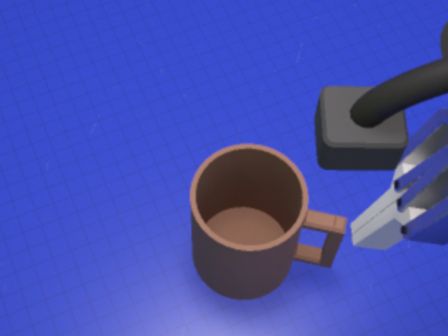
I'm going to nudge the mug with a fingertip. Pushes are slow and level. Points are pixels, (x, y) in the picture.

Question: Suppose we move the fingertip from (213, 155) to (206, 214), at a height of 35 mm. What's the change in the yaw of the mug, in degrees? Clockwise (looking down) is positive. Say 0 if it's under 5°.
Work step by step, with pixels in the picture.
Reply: In the picture, it goes mostly down.
The center of mass is at (253, 231).
The push's line passes left of the center of mass.
Pushing down, left of the center of mass, turns it counterclockwise.
Answer: -17
